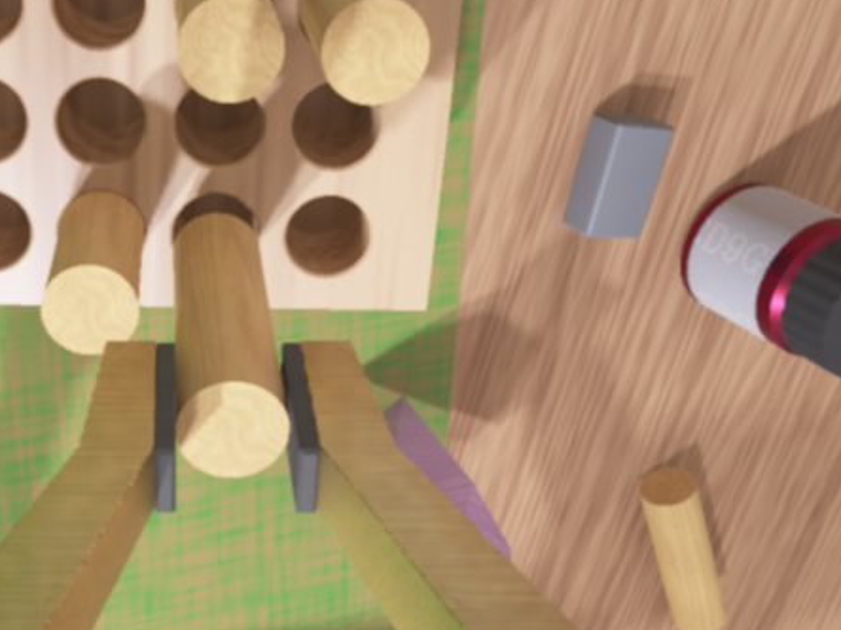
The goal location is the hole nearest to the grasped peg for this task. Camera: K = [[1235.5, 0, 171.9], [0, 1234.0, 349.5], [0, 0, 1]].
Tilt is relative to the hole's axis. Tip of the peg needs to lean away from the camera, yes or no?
Yes
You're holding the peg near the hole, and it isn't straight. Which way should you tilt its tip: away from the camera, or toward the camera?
away
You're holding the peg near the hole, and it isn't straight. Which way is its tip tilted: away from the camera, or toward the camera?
toward
